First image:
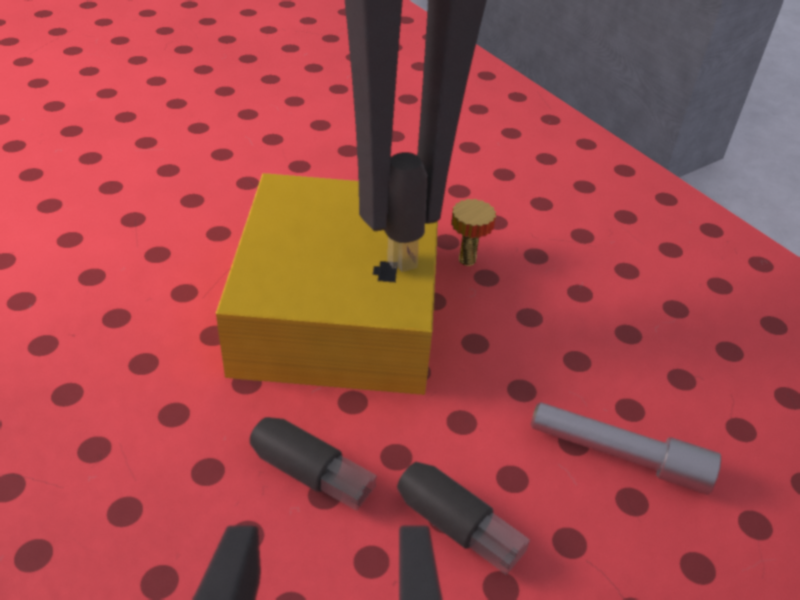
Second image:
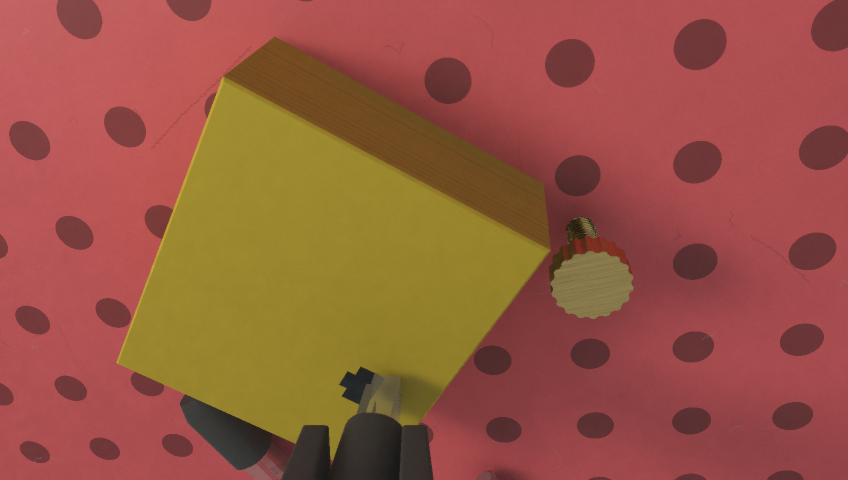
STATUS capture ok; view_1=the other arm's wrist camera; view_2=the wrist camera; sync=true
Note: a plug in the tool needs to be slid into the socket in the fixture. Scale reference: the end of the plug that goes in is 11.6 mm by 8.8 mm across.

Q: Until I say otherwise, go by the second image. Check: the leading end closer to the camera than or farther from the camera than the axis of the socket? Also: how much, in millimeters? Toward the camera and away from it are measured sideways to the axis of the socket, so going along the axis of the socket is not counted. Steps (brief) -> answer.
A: The second image: leading end at (388, 392), socket at (363, 387)
The first image: leading end at (403, 261), socket at (387, 271)
Let g be the gap along the axis, d the offset away from the second image's camera, and s the offset to the right in the second image
s ≈ 6.5 mm
In the second image it looks -0.3 mm out along the axis: 0.69 g + 0.72 d - 0.02 s = -0.3
In the first image it looks 4.3 mm out along the axis: 0.75 g - 0.64 d + 0.15 s = 4.3
Solving: g = 2.3 mm, d = -2.5 mm
Answer: 2.5 mm closer

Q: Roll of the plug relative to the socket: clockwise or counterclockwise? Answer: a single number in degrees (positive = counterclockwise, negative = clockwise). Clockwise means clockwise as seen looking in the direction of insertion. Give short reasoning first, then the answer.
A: Across its leading end, its midline runs from (371, 390) to (405, 394)
Matched to the socket, that would run from (372, 384) to (403, 400)
So it's rolled about 29° counterclockwise
Answer: 29

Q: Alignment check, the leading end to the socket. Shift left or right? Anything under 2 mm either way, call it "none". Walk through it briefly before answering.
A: Leading end at (388, 392), socket at (363, 387)
Gap along the axis ≈ 2.3 mm
Pushed straight in, it lands at (389, 386)
Its miss has a component of 25.5 px right
Scale that way ≈ 3.91 px/mm
Offset = 25.5 / 3.91 = 6.5 mm
Answer: Left

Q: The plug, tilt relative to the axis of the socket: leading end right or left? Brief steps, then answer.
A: Leading end at (388, 392)
20 mm back along its center line: (371, 452)
If it were straight, that would be at (374, 453)
The difference has a component of 3.3 px left
At about 4.43 px/mm, that's 3.3 / 4.43 = 0.7 mm
Its back end leans asin(0.7 / 20) = 2° that way, so its leading end points right
Answer: Right
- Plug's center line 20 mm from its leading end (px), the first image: (404, 219)
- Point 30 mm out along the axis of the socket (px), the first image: (391, 208)
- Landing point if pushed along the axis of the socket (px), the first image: (403, 265)
